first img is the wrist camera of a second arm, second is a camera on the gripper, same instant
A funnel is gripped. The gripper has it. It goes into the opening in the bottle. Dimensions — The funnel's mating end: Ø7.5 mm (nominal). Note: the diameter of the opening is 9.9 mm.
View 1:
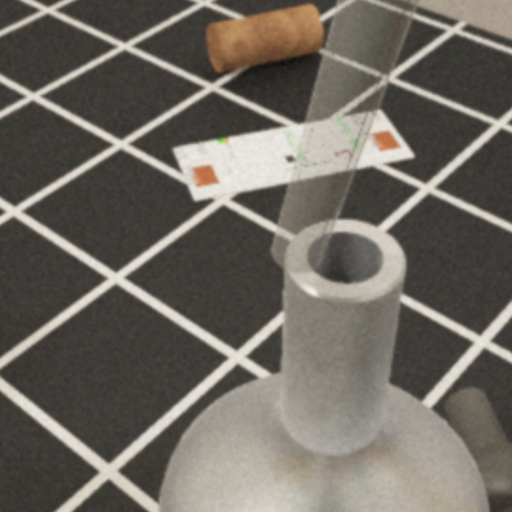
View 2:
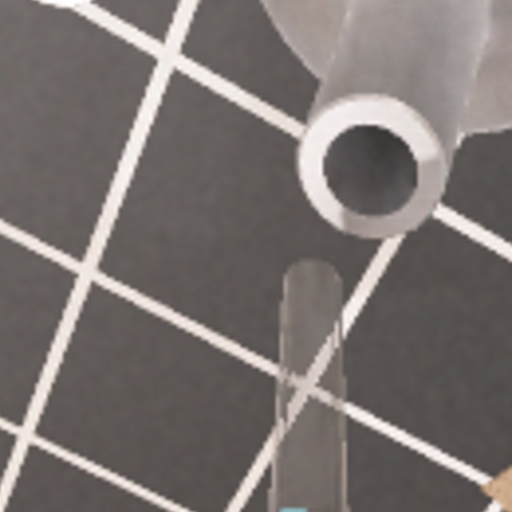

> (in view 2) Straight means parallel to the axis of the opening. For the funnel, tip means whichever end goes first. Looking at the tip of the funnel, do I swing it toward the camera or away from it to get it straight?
Toward
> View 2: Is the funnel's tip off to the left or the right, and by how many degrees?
The left, 10°
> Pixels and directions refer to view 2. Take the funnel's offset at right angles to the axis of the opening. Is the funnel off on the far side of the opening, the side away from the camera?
Yes
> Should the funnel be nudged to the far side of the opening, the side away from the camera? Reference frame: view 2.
No
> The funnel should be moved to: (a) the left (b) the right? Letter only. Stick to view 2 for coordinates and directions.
b
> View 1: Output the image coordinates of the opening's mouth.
(345, 256)
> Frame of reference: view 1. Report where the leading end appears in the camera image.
(296, 255)
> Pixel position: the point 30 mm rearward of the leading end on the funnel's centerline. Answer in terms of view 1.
(367, 31)
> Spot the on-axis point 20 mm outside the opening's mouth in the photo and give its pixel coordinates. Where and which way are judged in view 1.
(356, 127)
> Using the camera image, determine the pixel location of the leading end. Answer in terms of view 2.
(312, 285)
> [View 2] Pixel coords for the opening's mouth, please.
(370, 171)
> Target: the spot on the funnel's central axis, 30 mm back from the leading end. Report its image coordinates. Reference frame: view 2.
(309, 474)
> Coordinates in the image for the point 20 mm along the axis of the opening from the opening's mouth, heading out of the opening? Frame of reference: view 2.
(331, 292)
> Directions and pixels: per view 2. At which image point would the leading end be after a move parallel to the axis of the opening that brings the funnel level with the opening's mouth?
(325, 244)
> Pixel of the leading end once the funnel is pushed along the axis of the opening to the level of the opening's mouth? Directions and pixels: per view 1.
(294, 297)
